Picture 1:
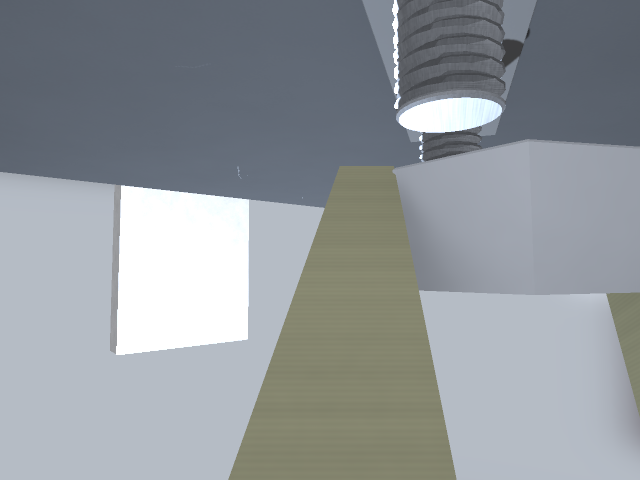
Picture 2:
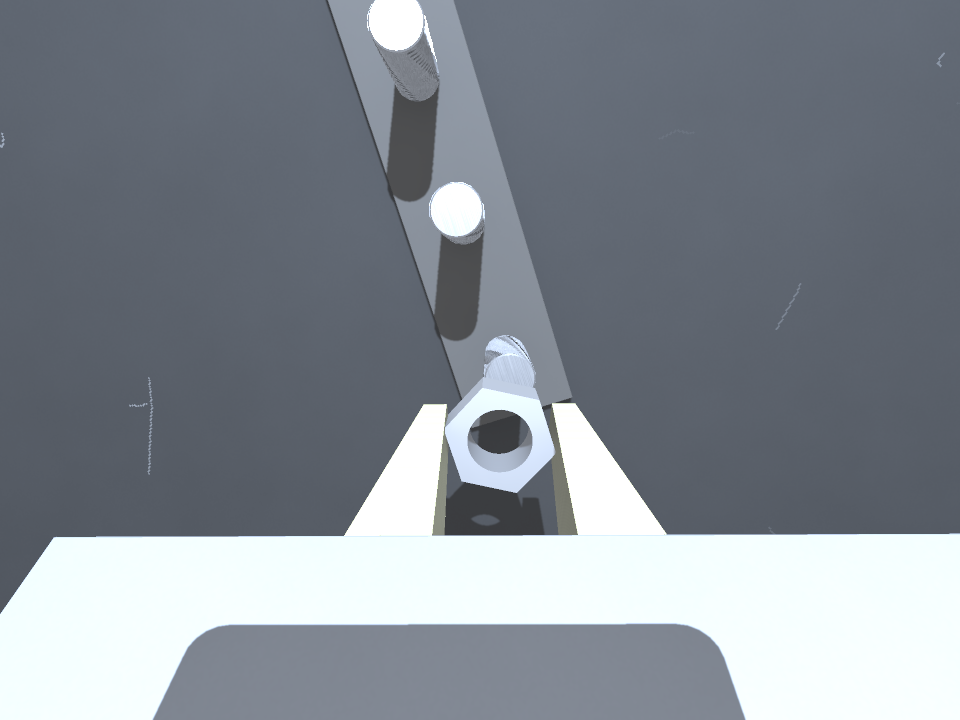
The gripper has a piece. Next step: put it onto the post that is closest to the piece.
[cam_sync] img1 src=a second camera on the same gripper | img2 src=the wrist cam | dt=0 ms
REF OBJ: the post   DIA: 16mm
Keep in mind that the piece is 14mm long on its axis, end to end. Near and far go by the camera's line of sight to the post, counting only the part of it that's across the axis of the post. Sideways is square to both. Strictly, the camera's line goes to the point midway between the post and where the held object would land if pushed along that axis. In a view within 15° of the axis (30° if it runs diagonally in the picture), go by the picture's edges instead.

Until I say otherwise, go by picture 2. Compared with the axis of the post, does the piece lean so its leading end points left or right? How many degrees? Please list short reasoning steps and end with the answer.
Leading end at (499, 425)
10 mm back along its center line: (499, 436)
If it were straight, that would be at (499, 436)
The difference has a component of 0.2 px left
At about 3.79 px/mm, that's 0.2 / 3.79 = 0.1 mm
Its tail end leans asin(0.1 / 10) = 1° that way, so its leading end points right
Answer: 1° right

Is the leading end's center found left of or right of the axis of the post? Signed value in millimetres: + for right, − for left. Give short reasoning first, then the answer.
Leading end at (499, 425), post at (510, 379)
Gap along the axis ≈ 10.8 mm
Pushed straight on, it lands at (498, 414)
Its miss has a component of 11.4 px left
Scale that way ≈ 3.32 px/mm
Offset = 11.4 / 3.32 = 3.4 mm
Answer: -3.4

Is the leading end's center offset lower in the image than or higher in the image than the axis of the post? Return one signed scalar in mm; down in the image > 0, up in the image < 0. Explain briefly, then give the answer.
Leading end at (499, 425), post at (510, 379)
Gap along the axis ≈ 10.8 mm
Pushed straight on, it lands at (498, 414)
Its miss has a component of 35.8 px down in the image
Scale that way ≈ 3.22 px/mm
Offset = 35.8 / 3.22 = 11.1 mm
Answer: 11.1
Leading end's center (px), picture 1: (508, 173)
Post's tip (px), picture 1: (448, 117)
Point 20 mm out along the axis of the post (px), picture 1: (452, 252)
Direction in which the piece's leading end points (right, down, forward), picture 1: [-0.01, -1.00, 0.06]
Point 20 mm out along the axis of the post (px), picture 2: (513, 395)
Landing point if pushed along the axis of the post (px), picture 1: (505, 85)

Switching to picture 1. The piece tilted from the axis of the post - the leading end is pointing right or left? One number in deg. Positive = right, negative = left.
0
